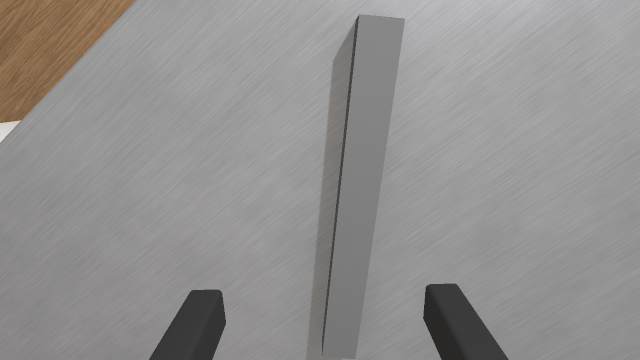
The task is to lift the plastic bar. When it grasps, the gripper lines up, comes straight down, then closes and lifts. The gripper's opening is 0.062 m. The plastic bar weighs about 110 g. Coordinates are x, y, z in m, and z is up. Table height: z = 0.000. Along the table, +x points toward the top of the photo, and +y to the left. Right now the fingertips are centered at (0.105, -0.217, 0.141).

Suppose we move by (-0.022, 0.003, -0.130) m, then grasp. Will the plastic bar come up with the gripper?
No.

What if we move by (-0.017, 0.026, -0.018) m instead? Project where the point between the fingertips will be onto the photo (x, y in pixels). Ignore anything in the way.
(256, 311)
